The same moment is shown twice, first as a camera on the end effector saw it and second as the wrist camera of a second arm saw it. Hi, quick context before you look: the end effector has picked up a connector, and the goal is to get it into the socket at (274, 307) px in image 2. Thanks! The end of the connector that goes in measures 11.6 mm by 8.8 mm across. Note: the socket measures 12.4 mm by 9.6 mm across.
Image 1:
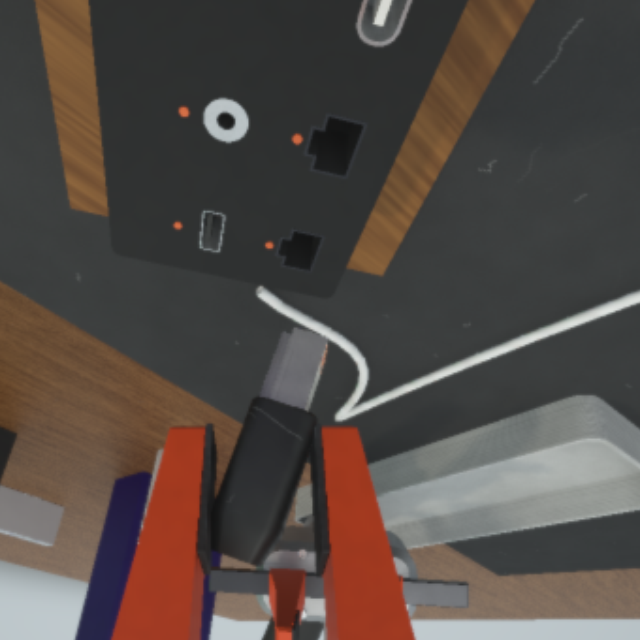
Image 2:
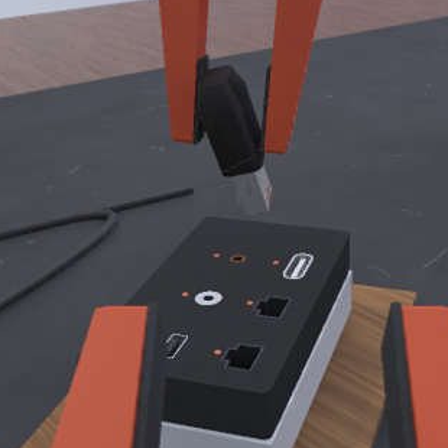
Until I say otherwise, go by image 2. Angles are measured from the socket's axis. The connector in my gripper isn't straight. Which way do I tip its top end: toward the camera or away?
Away from the camera.
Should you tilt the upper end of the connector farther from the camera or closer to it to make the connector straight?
farther
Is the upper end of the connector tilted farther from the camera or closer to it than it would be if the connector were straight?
closer
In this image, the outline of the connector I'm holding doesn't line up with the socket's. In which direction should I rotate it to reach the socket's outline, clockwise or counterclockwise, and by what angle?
Clockwise, 11°.
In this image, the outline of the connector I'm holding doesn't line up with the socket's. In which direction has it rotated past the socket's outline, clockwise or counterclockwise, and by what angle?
Counterclockwise, 11°.
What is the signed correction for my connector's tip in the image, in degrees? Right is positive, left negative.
-15°
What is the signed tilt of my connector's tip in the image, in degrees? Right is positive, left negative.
15°
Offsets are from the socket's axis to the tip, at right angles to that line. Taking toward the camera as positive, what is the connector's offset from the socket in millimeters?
11 mm
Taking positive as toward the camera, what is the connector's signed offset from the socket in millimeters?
+11 mm
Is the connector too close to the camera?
Yes.
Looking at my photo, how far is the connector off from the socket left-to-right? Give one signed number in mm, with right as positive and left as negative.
-3 mm
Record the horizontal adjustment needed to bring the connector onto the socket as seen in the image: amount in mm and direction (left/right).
3 mm right
